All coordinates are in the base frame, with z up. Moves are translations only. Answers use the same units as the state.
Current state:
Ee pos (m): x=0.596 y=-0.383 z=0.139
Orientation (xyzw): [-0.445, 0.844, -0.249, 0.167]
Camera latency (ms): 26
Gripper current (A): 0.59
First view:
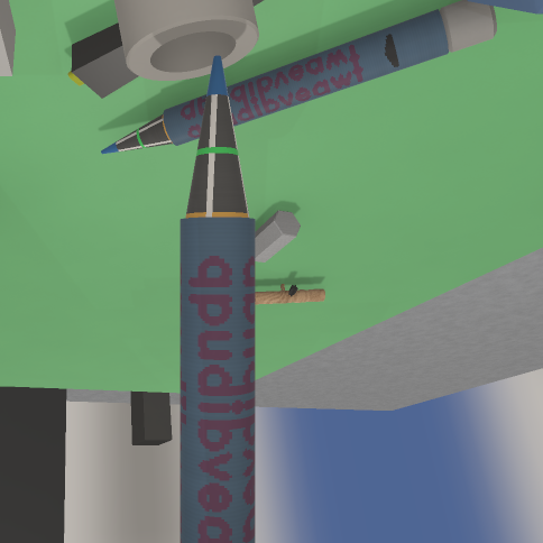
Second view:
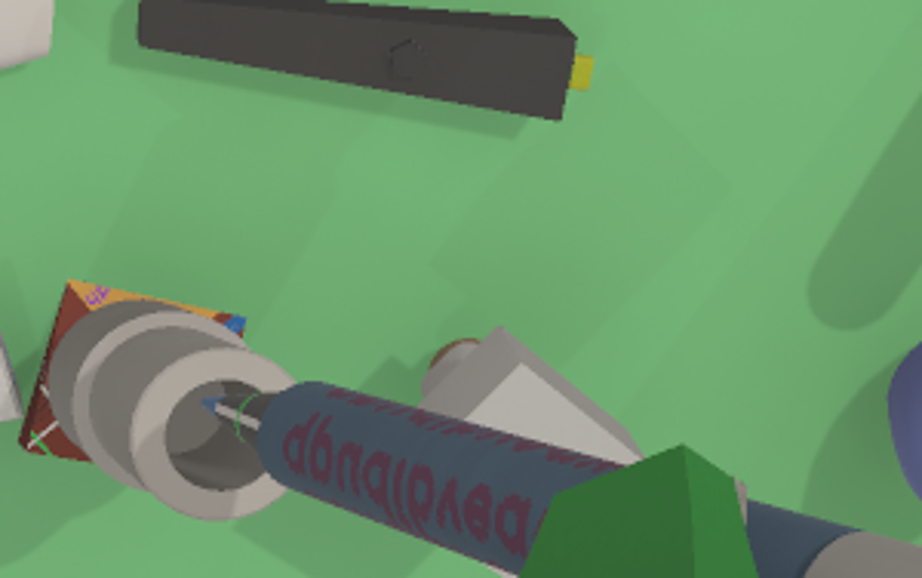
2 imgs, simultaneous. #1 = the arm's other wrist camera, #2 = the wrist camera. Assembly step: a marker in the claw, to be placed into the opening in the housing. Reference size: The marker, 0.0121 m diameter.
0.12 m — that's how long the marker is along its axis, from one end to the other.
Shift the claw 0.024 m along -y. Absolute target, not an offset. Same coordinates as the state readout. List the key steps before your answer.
Now at x=0.596 y=-0.383 z=0.139
Move by x=0.000 y=-0.024 z=0.000
x: 0.596 + 0.000 = 0.596
y: -0.383 - 0.024 = -0.407
z: 0.139 + 0.000 = 0.139
Answer: x=0.596 y=-0.407 z=0.139
